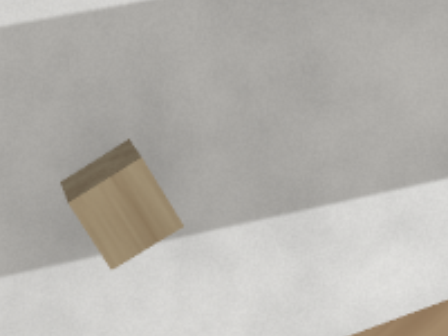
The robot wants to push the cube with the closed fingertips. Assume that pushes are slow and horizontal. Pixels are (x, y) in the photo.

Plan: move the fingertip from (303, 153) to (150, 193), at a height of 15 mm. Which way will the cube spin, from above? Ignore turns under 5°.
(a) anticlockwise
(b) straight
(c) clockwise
b
